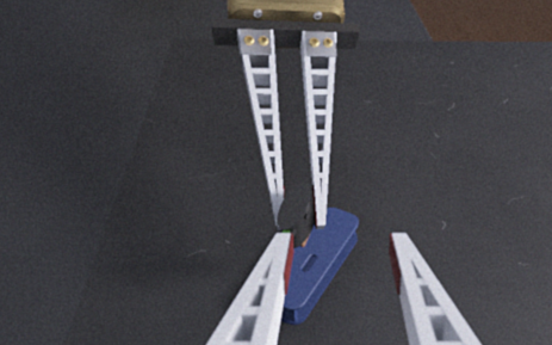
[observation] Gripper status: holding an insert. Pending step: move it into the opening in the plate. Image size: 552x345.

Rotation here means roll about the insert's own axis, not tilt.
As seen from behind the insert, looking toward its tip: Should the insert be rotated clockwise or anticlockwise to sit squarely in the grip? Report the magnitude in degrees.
anticlockwise, 29 degrees
